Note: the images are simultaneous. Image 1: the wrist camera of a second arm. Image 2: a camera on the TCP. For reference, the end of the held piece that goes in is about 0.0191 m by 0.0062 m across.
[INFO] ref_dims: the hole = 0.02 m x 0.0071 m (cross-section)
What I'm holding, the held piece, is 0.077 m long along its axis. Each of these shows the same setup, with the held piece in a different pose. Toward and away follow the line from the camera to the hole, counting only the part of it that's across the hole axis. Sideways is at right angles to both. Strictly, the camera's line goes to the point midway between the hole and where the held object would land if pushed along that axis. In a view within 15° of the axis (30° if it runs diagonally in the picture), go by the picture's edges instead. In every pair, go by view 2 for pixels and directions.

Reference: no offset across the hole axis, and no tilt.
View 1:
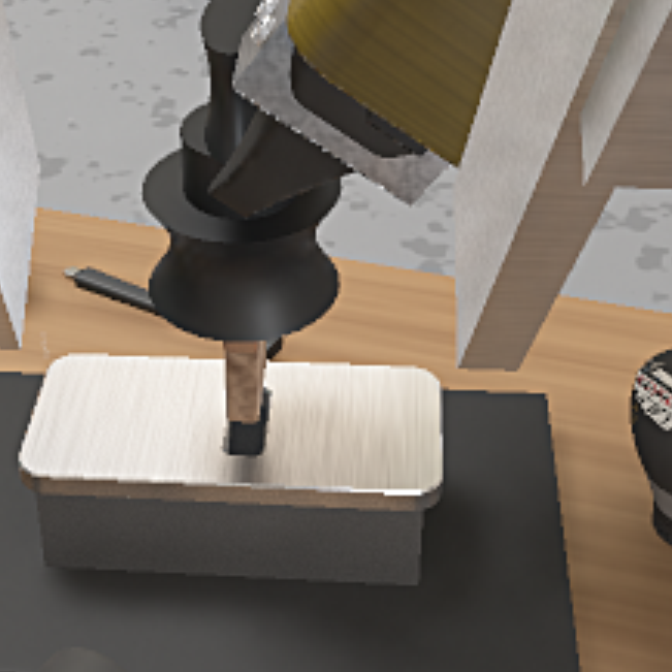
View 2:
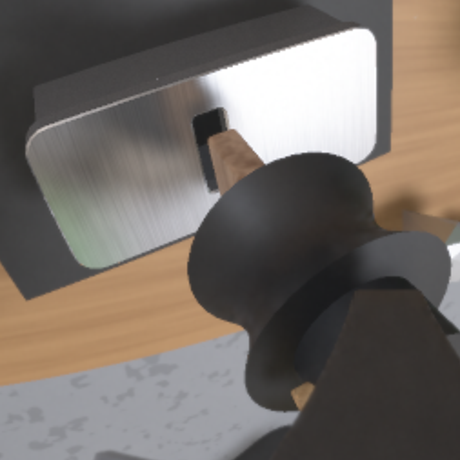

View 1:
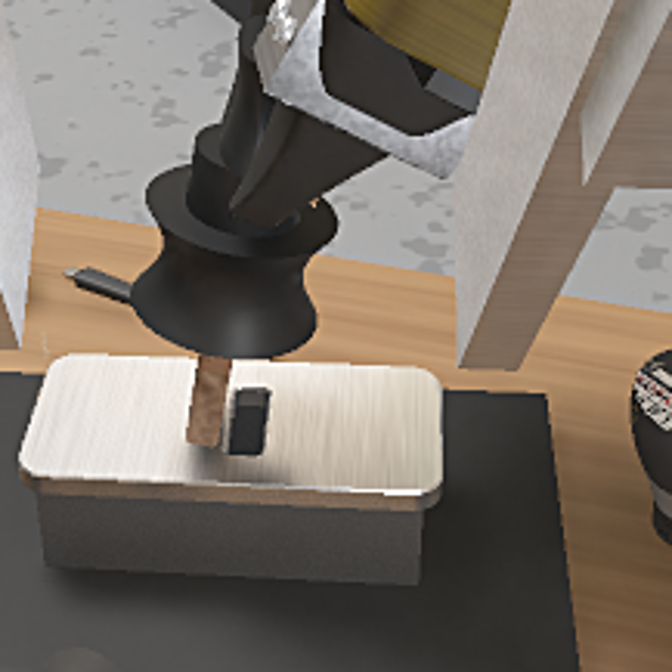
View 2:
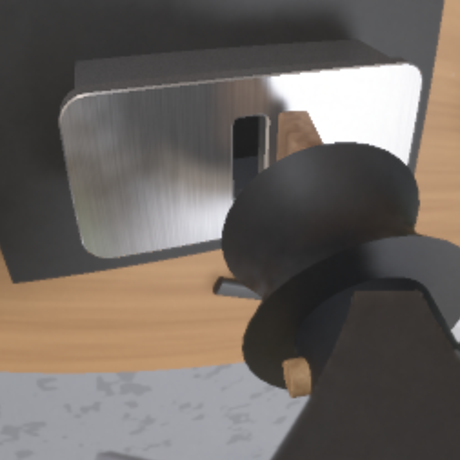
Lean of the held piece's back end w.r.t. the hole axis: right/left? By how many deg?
11.6 degrees left
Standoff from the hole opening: 2.4 mm

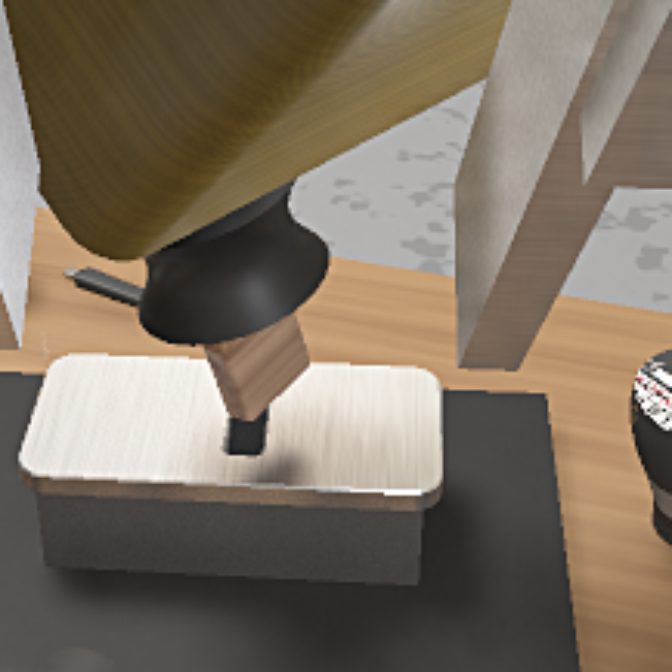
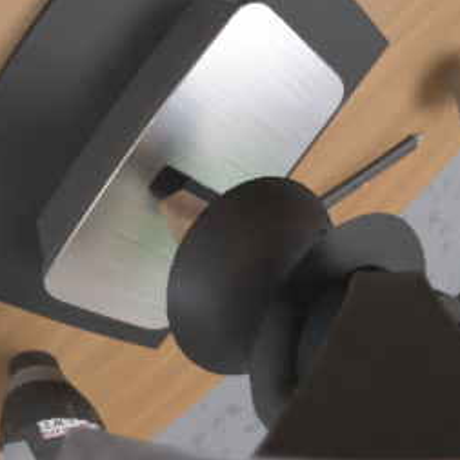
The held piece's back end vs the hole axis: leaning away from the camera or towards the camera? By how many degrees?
6.6 degrees towards
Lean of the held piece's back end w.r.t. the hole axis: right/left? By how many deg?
13.0 degrees right
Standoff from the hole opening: 10.1 mm

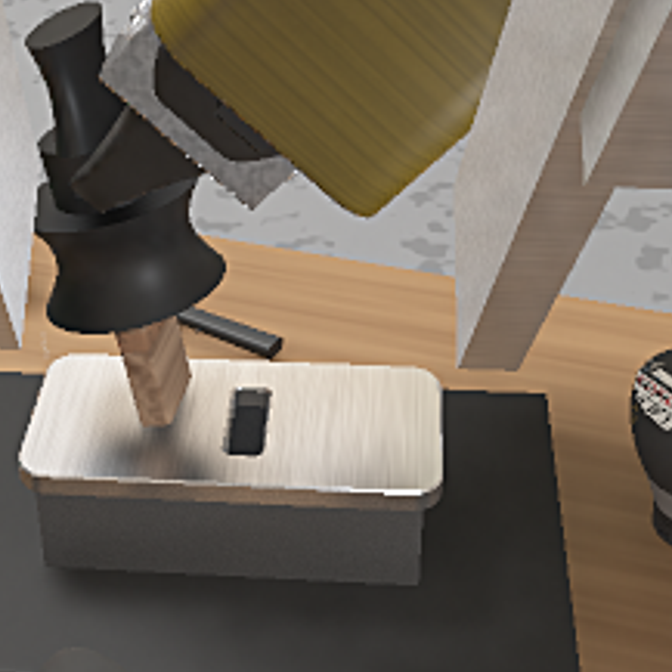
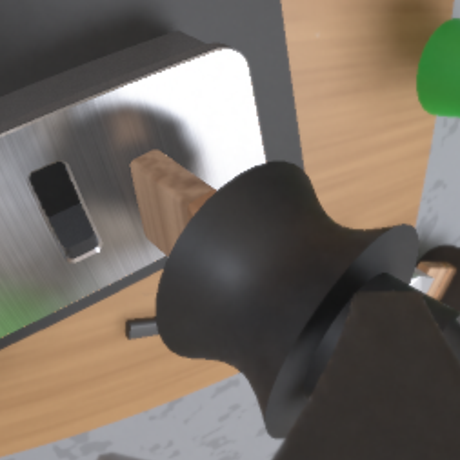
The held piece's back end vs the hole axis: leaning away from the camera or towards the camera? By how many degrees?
9.6 degrees away
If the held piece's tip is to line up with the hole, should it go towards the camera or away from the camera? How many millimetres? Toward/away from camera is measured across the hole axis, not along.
4.7 mm towards
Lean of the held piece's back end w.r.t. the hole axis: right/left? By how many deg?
10.8 degrees right
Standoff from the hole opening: 1.8 mm

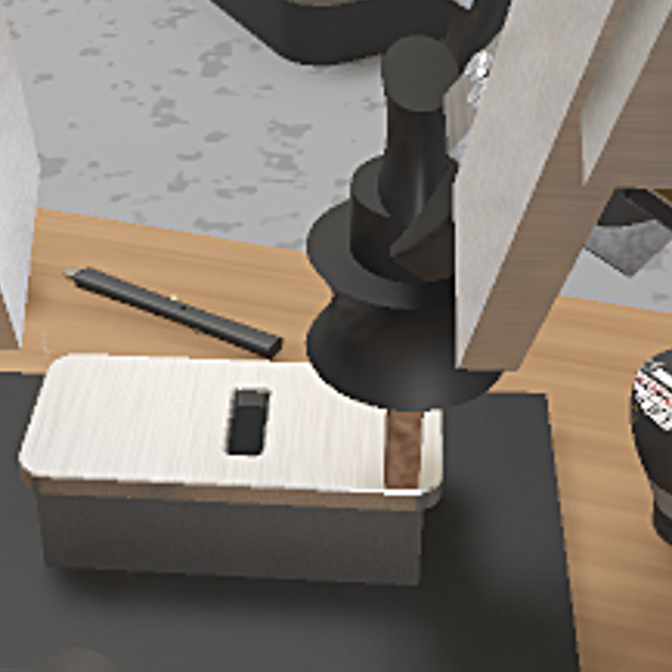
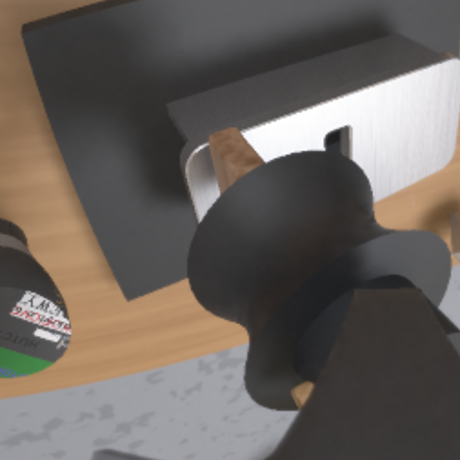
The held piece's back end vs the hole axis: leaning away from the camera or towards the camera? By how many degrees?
0.2 degrees away
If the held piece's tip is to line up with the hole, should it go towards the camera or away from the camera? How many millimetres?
27.3 mm away
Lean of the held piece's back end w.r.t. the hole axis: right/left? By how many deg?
0.2 degrees left
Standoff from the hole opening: 5.1 mm

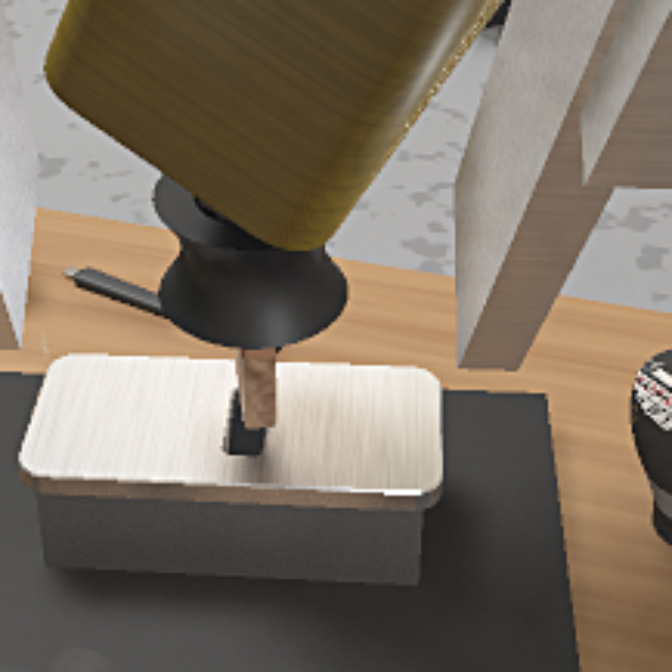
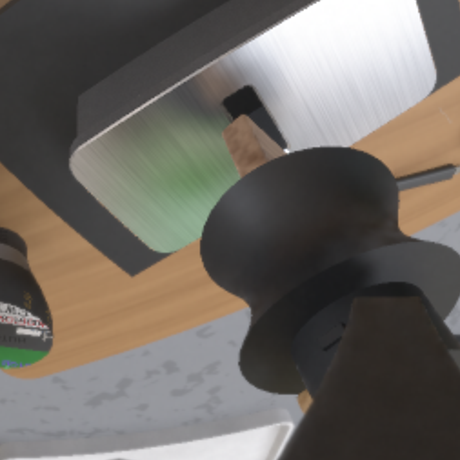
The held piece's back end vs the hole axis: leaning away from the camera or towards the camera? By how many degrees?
0.2 degrees away
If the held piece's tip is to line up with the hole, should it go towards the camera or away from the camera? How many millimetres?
1.2 mm towards
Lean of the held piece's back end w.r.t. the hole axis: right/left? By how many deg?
0.0 degrees
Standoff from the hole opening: 4.6 mm
